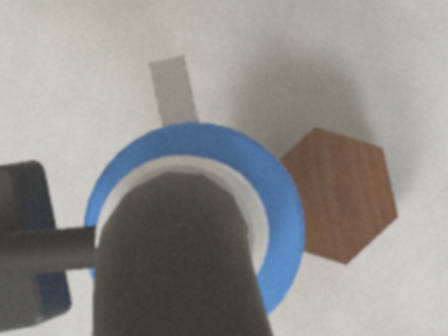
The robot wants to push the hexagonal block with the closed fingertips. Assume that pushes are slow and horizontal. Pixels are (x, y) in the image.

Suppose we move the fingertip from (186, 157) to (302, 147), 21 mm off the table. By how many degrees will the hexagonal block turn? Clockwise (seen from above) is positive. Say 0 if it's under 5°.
21

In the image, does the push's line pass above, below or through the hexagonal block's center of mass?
Above it

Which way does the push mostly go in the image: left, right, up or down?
right
